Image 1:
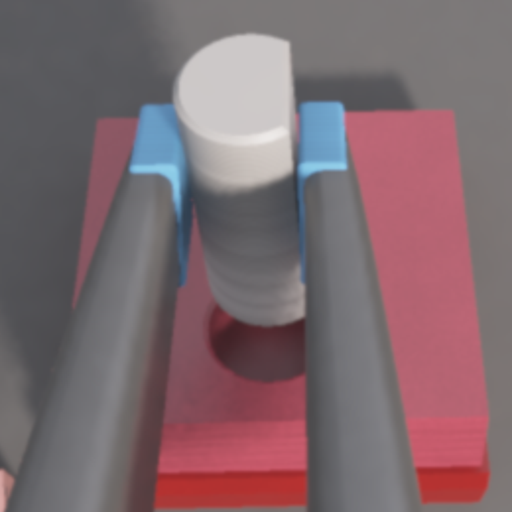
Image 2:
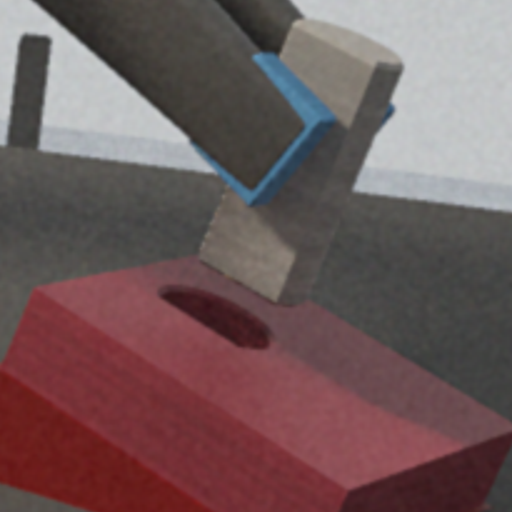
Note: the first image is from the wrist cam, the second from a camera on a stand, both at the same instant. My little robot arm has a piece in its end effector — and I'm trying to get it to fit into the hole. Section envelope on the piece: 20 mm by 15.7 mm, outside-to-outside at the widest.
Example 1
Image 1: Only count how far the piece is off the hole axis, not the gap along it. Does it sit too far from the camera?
Yes.

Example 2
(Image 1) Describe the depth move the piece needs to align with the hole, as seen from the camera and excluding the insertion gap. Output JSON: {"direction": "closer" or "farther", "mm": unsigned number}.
{"direction": "closer", "mm": 3.4}

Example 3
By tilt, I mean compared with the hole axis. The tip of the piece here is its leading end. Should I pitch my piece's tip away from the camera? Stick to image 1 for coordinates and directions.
No.

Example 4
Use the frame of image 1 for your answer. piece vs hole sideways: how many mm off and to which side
0.7 mm, right

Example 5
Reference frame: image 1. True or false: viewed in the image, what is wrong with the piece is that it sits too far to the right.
True

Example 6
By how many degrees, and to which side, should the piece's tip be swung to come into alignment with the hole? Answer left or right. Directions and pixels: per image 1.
2 degrees, left
